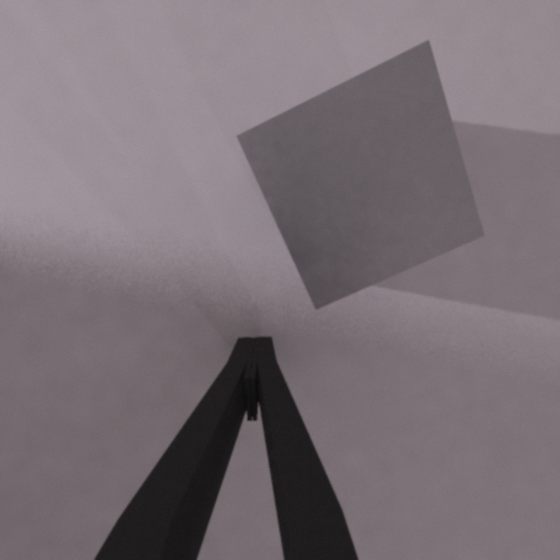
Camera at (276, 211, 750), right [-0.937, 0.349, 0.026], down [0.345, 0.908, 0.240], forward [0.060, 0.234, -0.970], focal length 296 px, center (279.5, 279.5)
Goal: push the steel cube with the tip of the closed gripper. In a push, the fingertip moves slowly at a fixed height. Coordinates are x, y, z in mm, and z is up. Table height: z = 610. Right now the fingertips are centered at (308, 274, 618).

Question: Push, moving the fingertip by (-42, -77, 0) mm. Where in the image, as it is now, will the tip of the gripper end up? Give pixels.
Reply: (281, 166)

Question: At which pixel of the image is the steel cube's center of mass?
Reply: (343, 192)

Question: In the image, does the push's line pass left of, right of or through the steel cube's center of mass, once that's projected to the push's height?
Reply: Left of it

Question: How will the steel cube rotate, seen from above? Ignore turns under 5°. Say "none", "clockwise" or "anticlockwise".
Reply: clockwise

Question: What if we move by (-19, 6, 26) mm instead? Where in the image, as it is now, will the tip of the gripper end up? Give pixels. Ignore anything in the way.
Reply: (302, 383)
